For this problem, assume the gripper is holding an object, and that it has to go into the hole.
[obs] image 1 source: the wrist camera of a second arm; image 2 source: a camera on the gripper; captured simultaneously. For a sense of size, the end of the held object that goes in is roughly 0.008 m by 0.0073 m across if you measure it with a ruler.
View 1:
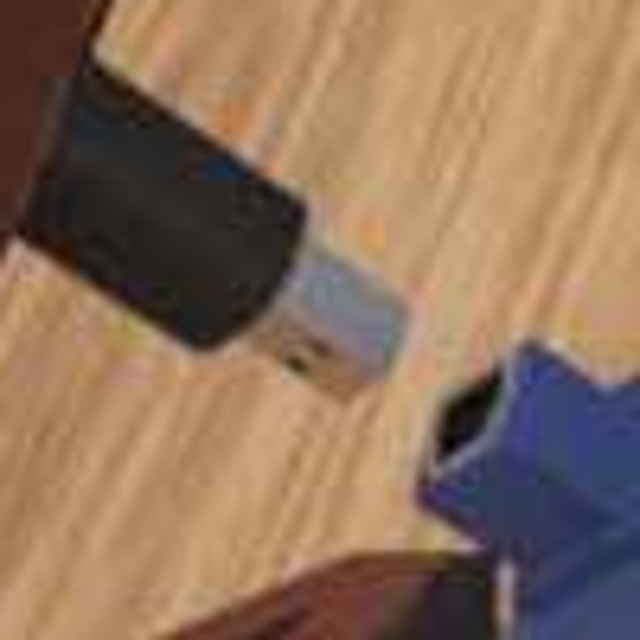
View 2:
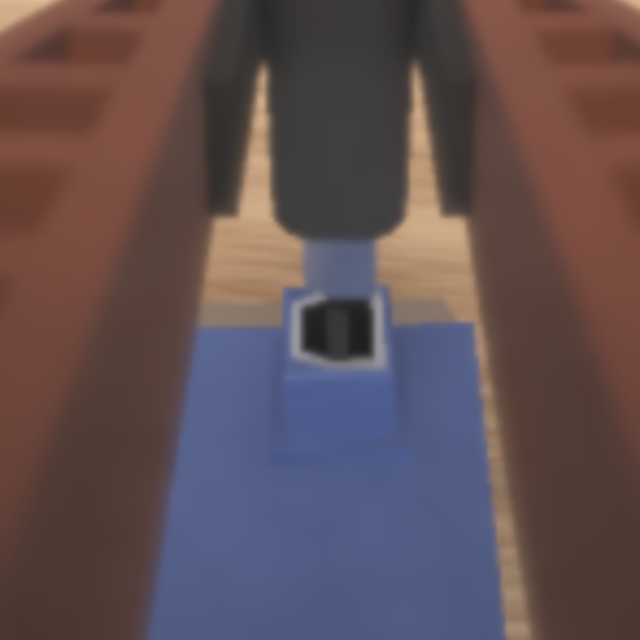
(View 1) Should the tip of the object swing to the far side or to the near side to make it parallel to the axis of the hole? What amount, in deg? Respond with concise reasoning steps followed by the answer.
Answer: If it were straight, the object would be seen about 69° from end-on
It's seen about 70° from end-on
Its rear end leans 70 - 69 = 1° to the far side, so its tip points to the near side
Answer: 1° to the far side
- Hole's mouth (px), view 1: (468, 417)
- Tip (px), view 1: (374, 360)
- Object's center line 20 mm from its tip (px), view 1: (172, 225)
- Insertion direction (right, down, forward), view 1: [0.69, 0.52, 0.51]
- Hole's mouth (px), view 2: (337, 328)
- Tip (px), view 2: (339, 270)
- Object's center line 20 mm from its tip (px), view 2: (339, 137)
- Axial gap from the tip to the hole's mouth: 9.4 mm
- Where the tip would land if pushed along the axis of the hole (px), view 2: (340, 322)
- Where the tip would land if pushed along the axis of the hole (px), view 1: (462, 418)
